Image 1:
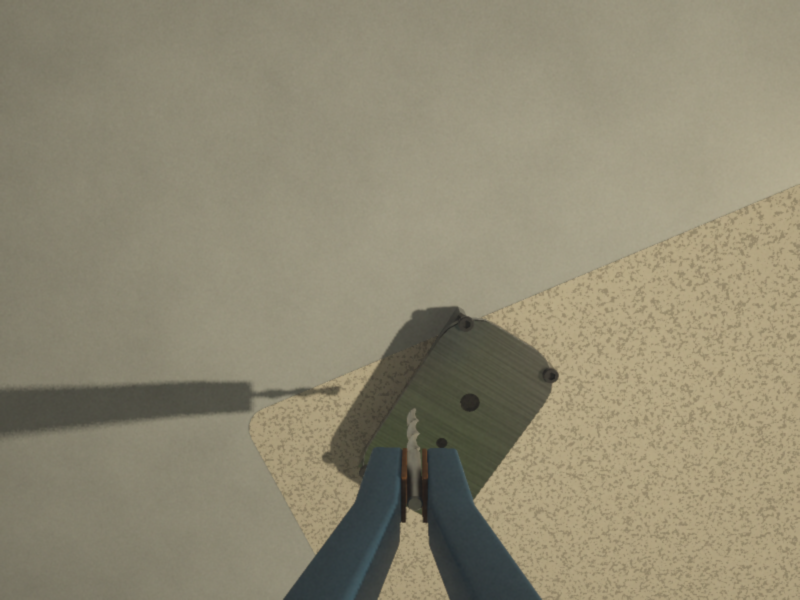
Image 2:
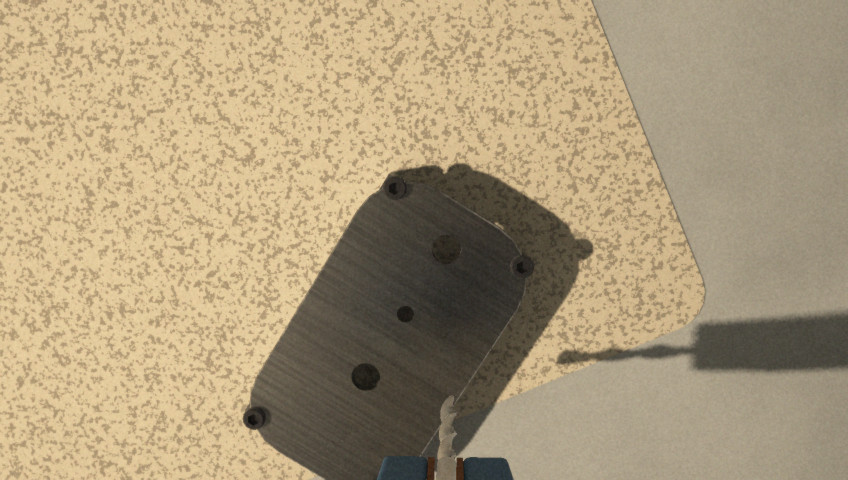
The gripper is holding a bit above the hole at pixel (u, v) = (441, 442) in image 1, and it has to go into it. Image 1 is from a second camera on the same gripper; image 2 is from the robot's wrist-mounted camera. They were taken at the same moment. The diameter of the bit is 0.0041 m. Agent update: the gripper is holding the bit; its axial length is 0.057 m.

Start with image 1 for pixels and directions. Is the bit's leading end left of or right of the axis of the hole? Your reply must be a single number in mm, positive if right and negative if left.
-10.5
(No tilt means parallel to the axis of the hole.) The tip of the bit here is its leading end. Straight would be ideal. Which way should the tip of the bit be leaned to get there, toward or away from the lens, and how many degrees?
Toward the lens, 2.0°
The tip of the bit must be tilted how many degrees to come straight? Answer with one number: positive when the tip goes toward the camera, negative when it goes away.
+2.0°
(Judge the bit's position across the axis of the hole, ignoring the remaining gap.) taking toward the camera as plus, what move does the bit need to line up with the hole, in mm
-19.9 mm
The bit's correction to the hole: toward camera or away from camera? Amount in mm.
Away from camera, 19.9 mm.
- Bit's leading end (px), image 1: (412, 412)
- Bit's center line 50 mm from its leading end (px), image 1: (414, 489)
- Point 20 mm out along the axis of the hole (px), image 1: (444, 470)
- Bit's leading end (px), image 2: (449, 402)
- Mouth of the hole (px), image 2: (405, 314)
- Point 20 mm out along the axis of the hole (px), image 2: (400, 335)
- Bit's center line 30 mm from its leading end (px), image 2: (447, 461)
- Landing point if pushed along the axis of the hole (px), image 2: (449, 384)
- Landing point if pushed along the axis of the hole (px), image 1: (412, 398)
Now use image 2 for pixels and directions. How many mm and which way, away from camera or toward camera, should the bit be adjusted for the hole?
17.9 mm toward the camera.
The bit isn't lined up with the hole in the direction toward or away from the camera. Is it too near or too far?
Too far
